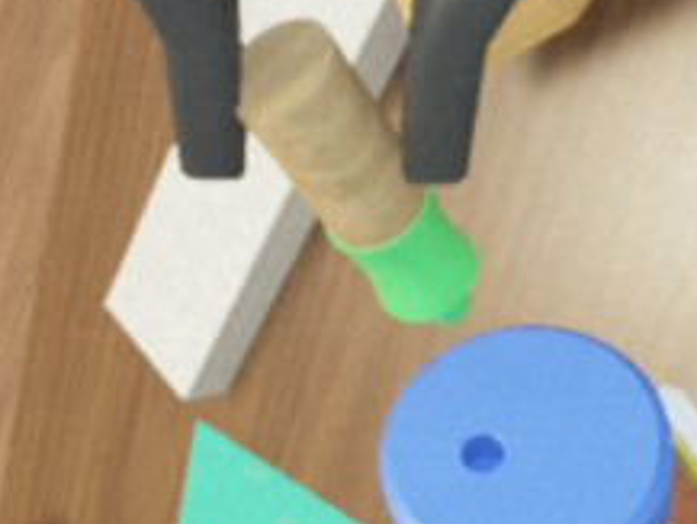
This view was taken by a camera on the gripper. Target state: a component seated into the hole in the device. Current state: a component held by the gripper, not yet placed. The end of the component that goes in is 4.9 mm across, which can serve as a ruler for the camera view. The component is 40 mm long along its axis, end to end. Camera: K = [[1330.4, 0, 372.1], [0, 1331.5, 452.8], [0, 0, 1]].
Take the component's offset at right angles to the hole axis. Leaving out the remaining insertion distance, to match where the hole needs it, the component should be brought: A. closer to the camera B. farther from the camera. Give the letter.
A
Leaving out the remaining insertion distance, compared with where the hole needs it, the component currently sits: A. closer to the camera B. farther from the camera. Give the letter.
B
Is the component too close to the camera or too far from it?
Too far
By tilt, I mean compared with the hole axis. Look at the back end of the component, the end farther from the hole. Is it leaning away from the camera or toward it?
Away
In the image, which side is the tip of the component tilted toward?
Right
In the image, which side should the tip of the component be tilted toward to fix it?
Left
